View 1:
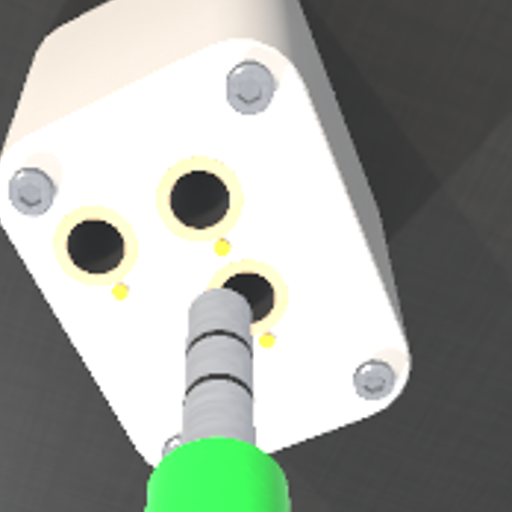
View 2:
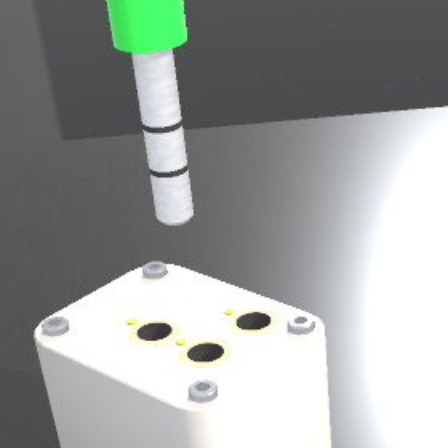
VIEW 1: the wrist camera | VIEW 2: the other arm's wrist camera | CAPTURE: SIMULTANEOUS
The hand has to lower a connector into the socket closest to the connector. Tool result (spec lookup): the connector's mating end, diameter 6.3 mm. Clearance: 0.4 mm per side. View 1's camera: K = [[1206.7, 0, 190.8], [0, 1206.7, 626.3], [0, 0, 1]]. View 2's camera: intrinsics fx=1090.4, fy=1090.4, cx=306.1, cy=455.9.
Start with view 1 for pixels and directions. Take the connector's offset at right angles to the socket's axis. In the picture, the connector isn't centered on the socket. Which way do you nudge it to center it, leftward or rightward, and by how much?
Leftward, 2 mm
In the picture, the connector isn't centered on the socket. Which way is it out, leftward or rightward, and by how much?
Rightward, 2 mm
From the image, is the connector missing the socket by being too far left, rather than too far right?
No
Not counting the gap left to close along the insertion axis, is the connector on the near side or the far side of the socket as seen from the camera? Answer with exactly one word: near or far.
near
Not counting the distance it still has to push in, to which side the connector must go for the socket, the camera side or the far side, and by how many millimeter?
To the far side, 1 mm.
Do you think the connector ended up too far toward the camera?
Yes
